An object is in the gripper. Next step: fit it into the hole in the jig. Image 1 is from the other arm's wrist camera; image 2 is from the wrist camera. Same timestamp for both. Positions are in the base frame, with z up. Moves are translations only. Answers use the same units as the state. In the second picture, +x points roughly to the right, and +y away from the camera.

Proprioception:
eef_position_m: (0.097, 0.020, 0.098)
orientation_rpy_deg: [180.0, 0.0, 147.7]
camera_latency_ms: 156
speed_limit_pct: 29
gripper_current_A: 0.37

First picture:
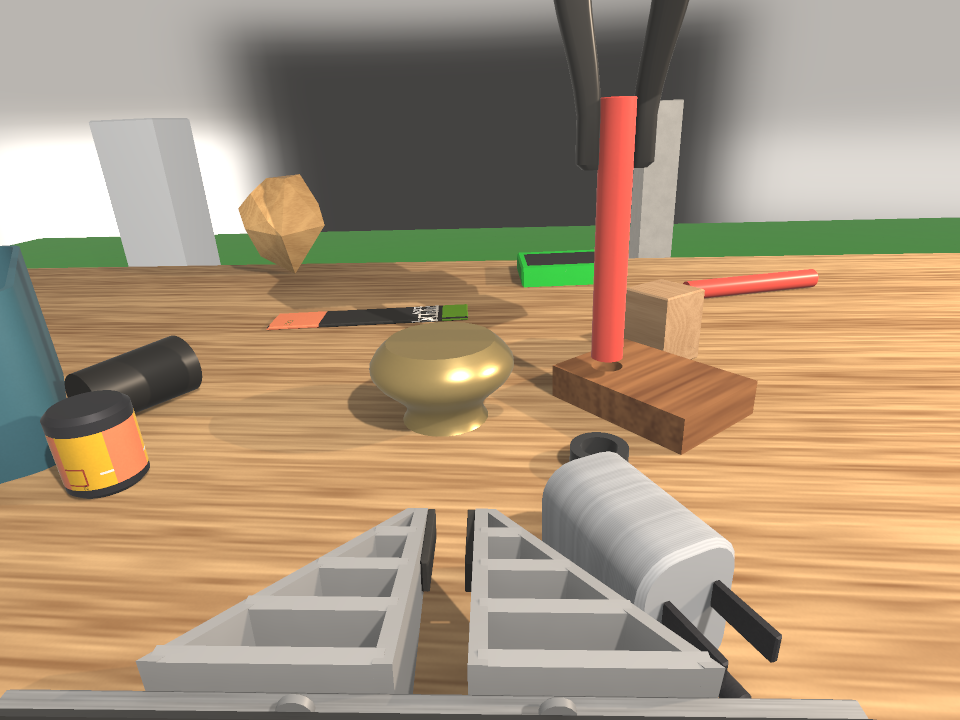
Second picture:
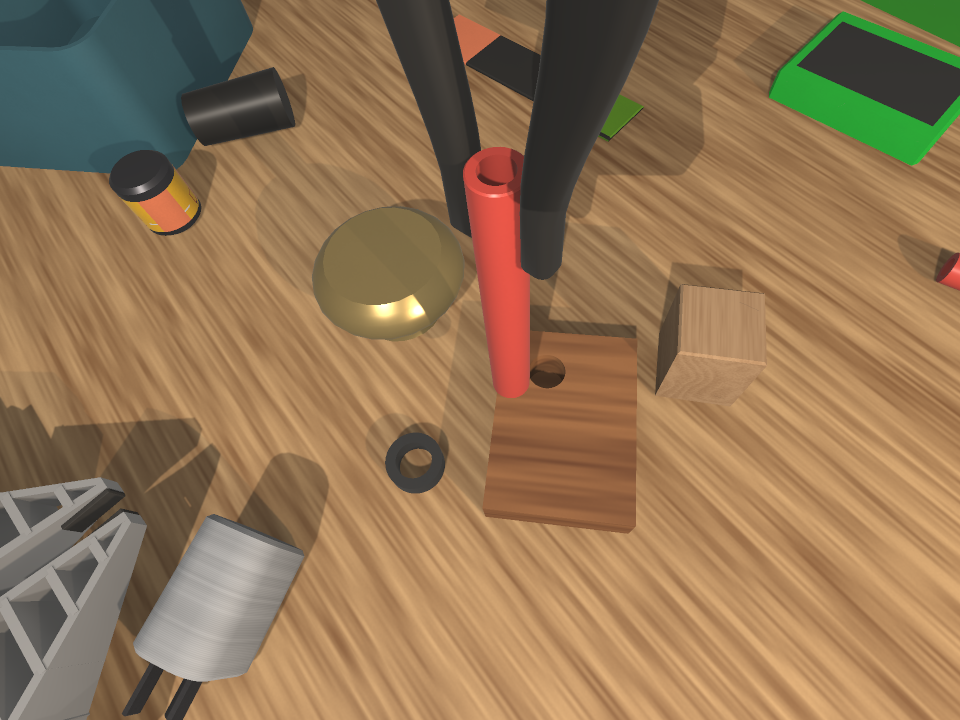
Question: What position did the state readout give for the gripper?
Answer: (0.097, 0.020, 0.098)

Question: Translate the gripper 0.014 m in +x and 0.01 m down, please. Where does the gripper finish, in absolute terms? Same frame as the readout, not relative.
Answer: (0.111, 0.020, 0.088)

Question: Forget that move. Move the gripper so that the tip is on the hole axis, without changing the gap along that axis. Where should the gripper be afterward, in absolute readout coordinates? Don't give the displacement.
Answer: (0.109, 0.030, 0.098)
